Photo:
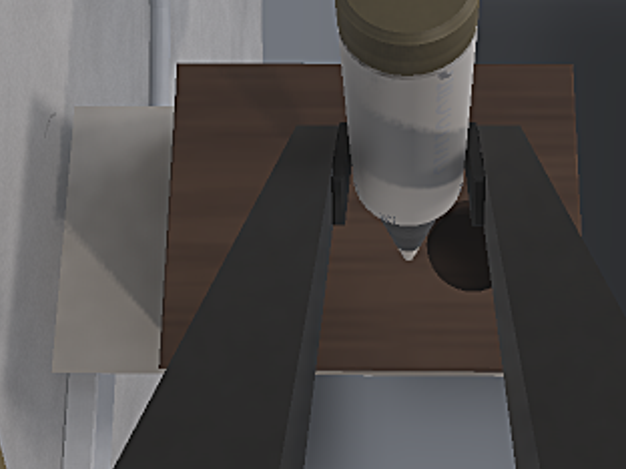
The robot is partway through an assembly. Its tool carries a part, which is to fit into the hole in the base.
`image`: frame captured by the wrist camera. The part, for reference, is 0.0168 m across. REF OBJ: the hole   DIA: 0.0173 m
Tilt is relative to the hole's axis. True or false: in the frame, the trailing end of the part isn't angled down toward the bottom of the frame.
True
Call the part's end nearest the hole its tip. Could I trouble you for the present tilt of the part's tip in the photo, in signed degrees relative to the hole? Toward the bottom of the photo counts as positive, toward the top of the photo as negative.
+14°
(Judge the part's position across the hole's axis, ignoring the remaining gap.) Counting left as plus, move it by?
-12 mm
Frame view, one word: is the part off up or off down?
down
